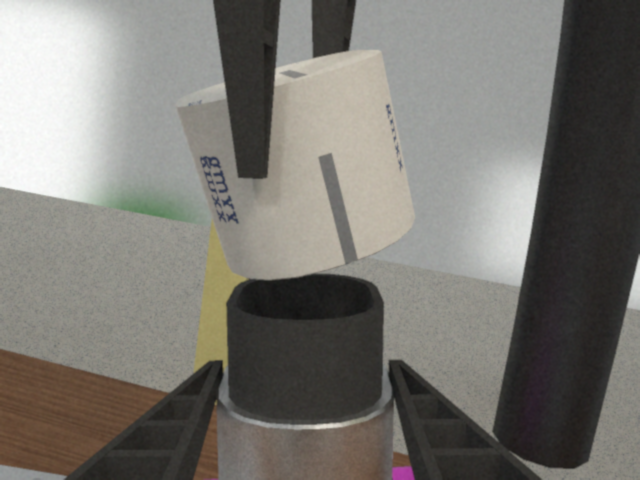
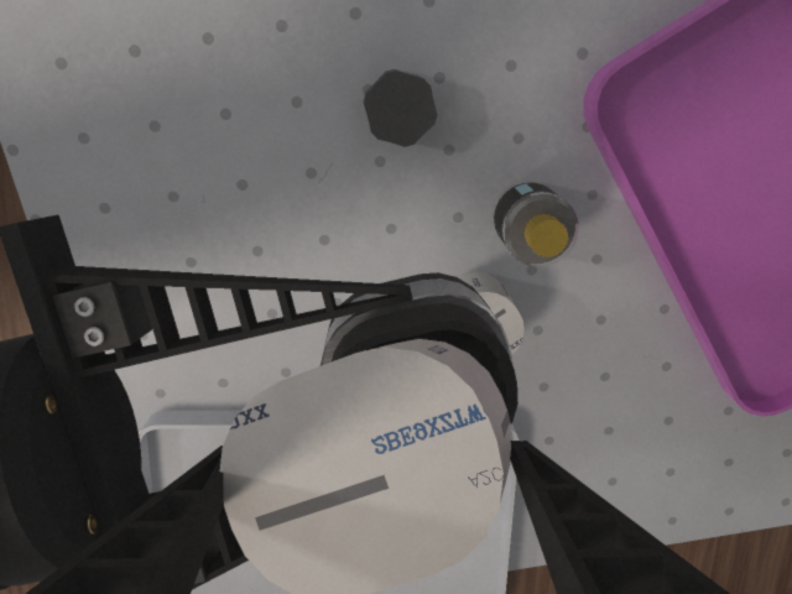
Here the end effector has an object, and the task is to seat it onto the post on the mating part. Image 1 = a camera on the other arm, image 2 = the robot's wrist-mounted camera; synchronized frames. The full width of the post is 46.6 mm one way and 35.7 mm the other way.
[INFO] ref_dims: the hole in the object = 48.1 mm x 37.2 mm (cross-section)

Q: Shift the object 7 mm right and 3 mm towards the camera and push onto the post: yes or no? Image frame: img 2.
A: No. Swing the object's rear end 11.9° right and 13.4° away from the camera, pivoting on its leading end. Turn it 8.2° clockwise, as seen from its rear end. Then make that move, and slide it straight on.

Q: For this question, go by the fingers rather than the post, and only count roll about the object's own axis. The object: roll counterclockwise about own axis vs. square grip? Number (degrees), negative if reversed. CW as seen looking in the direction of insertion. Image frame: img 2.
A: 19.5
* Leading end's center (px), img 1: (314, 227)
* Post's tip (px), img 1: (305, 294)
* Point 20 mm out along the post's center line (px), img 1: (305, 210)
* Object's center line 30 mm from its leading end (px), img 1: (278, 92)
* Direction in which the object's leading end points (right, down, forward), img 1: [0.24, 0.91, 0.34]
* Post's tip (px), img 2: (421, 398)
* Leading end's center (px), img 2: (395, 440)
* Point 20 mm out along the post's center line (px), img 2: (427, 428)
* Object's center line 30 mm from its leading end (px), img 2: (360, 471)
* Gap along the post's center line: 17 mm
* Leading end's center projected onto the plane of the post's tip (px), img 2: (393, 413)
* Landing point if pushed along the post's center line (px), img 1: (314, 303)

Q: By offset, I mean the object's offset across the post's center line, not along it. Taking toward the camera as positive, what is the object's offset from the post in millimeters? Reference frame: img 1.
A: 8 mm

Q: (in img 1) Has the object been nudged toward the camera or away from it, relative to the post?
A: Toward it
